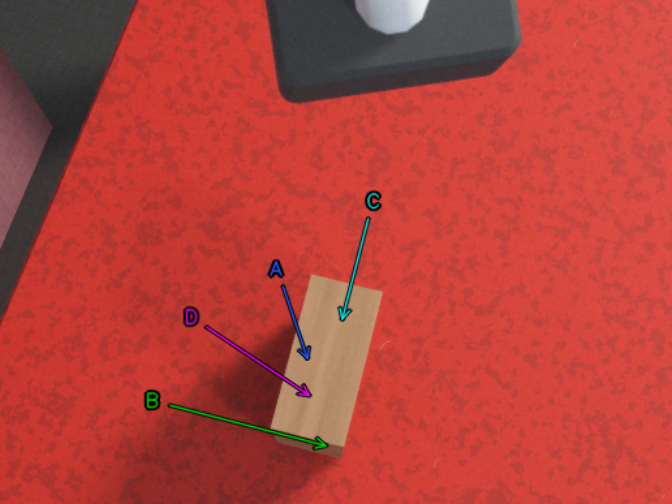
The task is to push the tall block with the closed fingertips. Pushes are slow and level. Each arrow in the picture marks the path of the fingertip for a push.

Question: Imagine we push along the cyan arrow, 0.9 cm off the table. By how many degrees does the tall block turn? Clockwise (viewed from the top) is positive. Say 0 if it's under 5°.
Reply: 0
